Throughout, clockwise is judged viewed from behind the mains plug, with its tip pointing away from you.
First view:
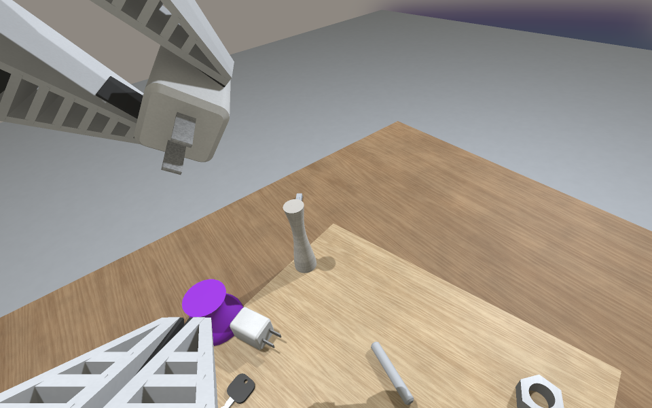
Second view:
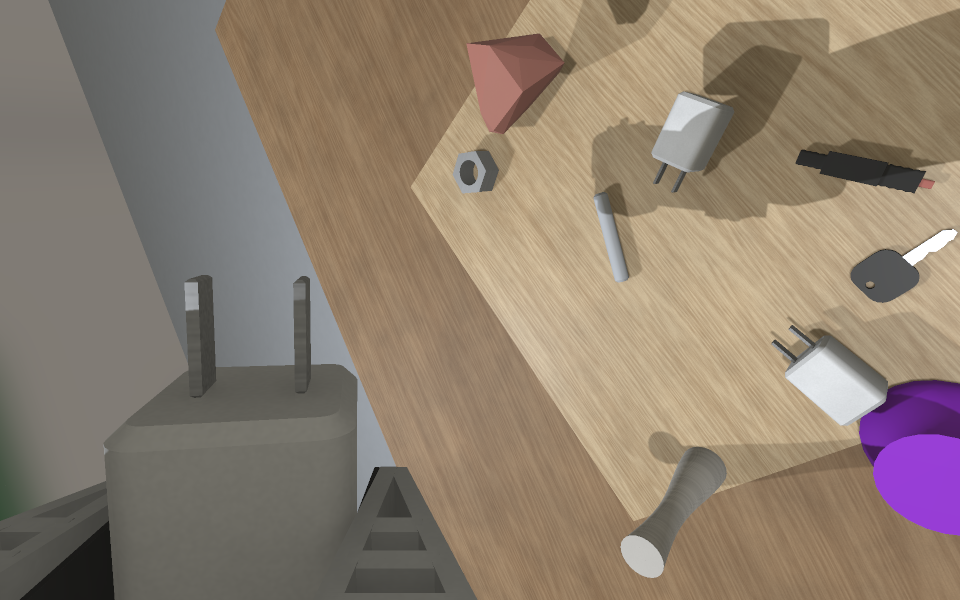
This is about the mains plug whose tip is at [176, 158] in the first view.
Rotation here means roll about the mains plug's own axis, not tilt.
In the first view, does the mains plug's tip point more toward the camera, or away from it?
Toward
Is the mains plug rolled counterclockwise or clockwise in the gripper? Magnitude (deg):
Clockwise, 14 degrees
